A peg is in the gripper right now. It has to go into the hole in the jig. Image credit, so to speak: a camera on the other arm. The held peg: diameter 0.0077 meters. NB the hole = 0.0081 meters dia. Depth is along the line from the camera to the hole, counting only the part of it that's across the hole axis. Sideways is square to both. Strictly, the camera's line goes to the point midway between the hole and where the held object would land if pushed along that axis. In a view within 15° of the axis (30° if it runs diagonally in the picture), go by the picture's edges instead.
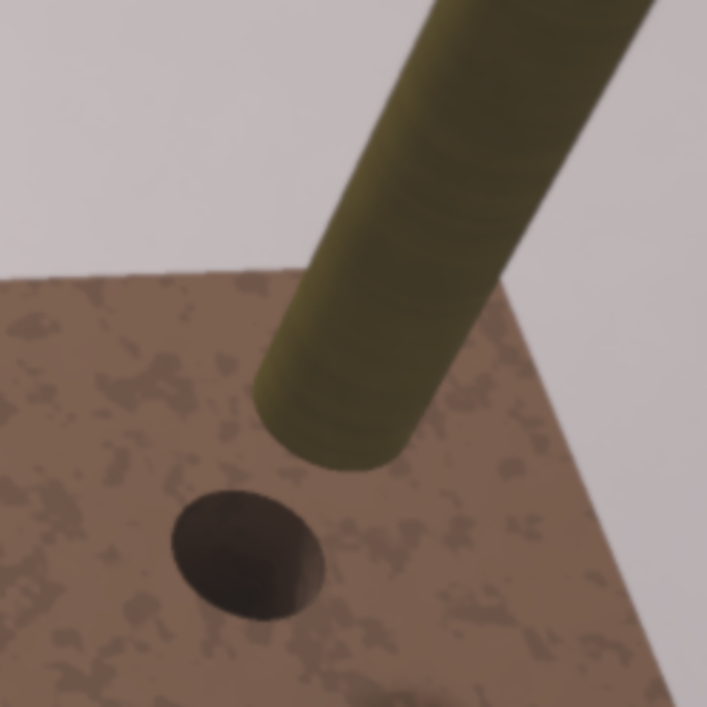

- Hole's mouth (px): (248, 554)
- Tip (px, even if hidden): (327, 415)
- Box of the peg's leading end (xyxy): [263, 363, 391, 469]
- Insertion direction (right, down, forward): [-0.18, 0.54, 0.82]
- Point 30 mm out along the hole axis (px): (463, 139)
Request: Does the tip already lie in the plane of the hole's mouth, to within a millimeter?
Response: No
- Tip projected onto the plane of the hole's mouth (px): (245, 572)
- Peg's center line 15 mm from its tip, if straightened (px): (441, 196)
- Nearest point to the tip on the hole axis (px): (330, 396)
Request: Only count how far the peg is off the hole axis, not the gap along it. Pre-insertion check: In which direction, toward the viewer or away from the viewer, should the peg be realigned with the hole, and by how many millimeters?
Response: Away from the viewer, 1.2 mm
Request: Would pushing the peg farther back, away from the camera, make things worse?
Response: No
